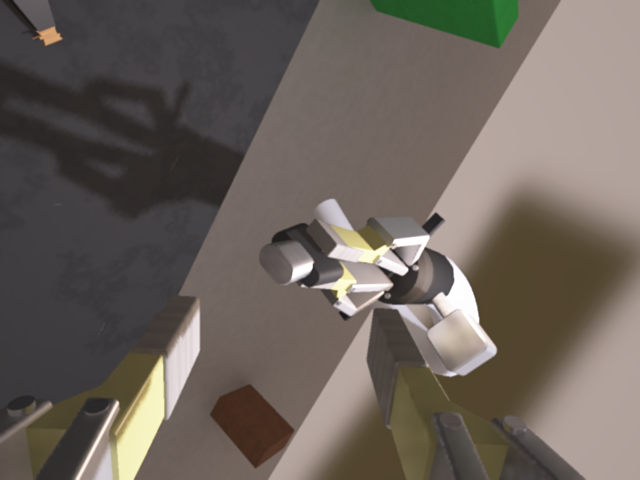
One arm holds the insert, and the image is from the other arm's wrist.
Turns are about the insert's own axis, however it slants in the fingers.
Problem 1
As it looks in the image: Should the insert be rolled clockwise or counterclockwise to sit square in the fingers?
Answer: counterclockwise
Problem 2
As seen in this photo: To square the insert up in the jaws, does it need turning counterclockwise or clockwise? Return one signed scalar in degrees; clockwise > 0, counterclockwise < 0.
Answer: -6
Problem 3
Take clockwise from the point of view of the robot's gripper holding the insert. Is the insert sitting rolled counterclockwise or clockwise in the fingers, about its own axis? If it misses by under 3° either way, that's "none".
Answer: counterclockwise
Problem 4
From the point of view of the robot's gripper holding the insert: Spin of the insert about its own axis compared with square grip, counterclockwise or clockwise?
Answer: counterclockwise
